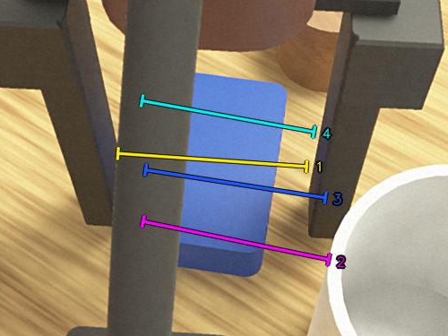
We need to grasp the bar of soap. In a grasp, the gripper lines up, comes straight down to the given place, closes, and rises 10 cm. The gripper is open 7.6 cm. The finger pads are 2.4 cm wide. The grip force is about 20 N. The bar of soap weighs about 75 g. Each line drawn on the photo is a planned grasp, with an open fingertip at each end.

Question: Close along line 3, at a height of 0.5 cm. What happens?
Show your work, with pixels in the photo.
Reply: Open fingertips: (145, 169) and (325, 197)
Way in: clear.
The fingers overlap it by 1.8 cm from their tips.
Width at the pads: 5.0 cm
Once gripped, the pads press on it head-on.
Weight: about 75 g
Center of mass: (213, 170), 0.1 cm horizontally from the middle of where it's gripped
The pads can hold that.
Answer: It's held firmly, and lifts cleanly.
